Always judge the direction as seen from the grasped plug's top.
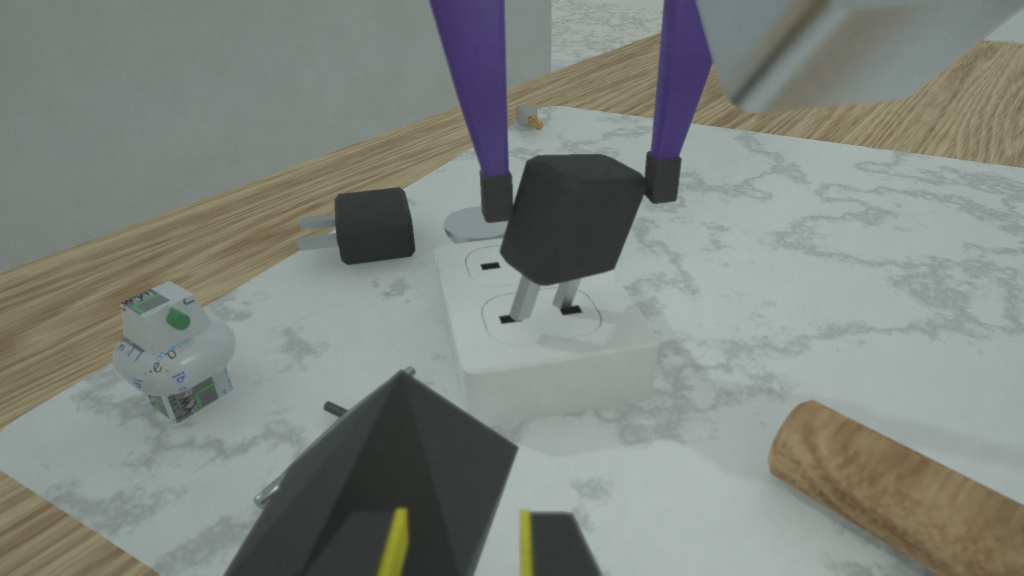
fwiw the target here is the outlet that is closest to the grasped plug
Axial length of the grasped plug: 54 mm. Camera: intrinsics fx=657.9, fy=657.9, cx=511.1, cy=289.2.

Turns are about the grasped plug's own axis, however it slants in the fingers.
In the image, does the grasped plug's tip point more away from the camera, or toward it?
away
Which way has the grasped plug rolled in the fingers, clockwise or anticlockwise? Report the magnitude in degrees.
31° anticlockwise
